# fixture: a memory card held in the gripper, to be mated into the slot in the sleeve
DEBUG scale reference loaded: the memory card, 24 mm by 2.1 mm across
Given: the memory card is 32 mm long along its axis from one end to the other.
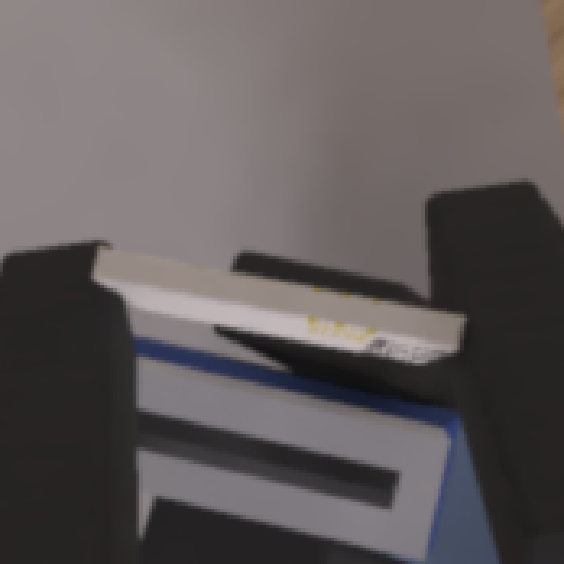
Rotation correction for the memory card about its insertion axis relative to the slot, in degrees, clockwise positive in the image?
+2
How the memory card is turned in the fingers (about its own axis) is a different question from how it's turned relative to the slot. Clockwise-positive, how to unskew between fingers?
-19°
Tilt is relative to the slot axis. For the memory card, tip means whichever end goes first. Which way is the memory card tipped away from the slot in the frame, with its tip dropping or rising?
dropping
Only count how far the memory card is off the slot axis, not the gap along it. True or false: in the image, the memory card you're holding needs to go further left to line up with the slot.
True
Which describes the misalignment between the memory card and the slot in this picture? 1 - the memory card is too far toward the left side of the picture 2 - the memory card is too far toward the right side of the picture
2
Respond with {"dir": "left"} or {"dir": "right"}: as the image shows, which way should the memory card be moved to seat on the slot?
{"dir": "left"}
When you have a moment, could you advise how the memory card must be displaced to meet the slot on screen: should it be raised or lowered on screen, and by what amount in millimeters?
Lowered, 11.5 mm
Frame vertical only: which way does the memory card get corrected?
Toward the bottom
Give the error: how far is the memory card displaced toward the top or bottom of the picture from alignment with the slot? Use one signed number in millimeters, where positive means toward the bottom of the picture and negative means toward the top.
-11.5 mm
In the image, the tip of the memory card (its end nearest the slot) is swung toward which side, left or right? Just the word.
left
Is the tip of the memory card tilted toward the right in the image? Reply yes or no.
no
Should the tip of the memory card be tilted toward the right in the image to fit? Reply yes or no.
yes
